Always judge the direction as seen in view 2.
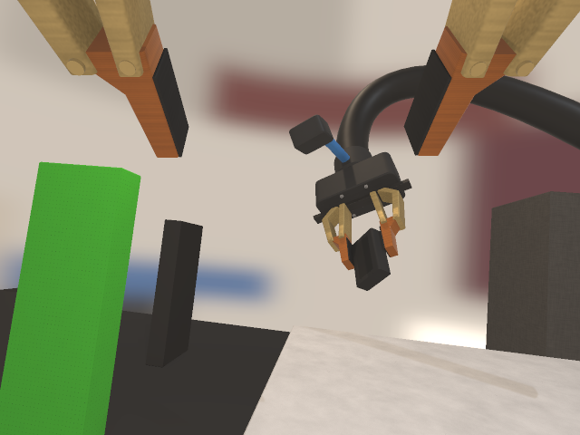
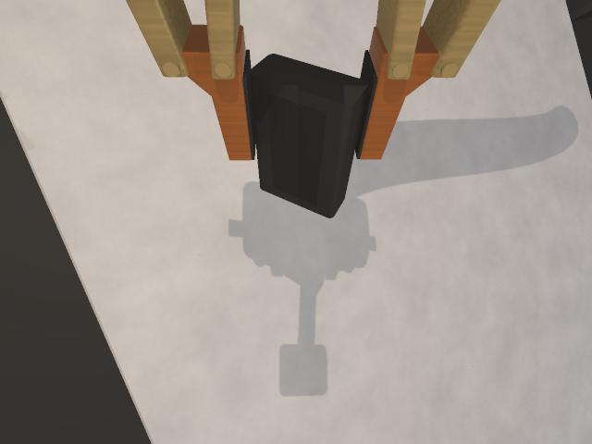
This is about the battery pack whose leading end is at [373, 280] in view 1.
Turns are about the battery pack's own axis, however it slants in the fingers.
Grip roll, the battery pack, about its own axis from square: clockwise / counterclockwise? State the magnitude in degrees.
30° clockwise
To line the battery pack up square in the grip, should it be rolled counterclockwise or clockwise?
counterclockwise
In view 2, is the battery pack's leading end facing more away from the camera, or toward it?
away
